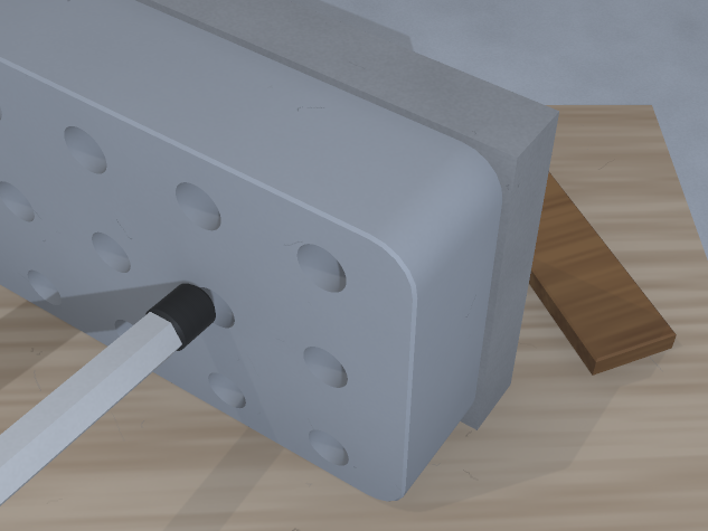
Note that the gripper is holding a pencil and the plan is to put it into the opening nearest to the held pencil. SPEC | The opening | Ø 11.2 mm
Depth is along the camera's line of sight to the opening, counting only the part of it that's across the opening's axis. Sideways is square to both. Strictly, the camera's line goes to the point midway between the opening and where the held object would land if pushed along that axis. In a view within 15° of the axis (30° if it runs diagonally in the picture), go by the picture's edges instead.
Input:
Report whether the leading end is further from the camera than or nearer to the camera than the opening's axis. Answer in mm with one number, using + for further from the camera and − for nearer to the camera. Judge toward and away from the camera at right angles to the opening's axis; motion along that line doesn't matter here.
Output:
1.9
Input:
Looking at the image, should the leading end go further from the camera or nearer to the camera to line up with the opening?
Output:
Nearer
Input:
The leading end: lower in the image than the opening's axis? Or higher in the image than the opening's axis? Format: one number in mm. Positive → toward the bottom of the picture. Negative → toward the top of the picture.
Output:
-3.2
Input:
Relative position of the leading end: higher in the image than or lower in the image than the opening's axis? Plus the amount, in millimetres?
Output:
3.2 mm higher
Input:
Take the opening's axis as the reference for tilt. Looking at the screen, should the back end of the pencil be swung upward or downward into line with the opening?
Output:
downward
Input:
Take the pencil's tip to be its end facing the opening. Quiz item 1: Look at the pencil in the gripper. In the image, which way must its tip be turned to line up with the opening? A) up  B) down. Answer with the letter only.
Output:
A
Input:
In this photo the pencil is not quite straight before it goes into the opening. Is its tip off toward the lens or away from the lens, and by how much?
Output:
Away from the lens, 5°
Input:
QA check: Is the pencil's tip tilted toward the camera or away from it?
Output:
The tip is tilted 5° away from the camera.
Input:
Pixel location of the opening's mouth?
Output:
x=214, y=307
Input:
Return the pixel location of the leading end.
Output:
x=198, y=301
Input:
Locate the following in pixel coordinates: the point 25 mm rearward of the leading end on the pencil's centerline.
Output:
x=117, y=370
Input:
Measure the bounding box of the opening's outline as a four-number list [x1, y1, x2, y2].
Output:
[193, 287, 234, 327]
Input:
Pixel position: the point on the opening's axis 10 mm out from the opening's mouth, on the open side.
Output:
x=183, y=336
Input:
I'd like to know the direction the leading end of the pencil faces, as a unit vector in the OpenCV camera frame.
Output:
[0.49, -0.56, 0.67]
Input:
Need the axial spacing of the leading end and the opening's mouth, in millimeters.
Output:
0.6
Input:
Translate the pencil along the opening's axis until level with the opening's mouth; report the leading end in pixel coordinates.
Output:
x=200, y=299
